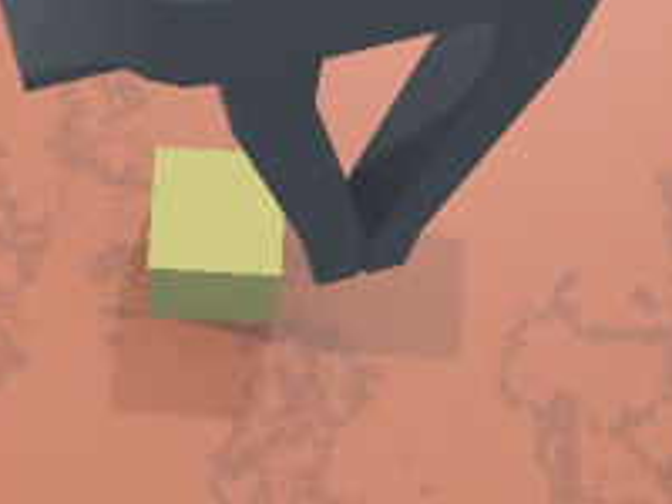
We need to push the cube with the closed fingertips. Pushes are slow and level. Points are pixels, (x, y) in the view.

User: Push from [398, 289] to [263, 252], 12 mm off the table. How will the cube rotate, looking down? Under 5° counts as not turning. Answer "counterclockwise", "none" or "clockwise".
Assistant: none
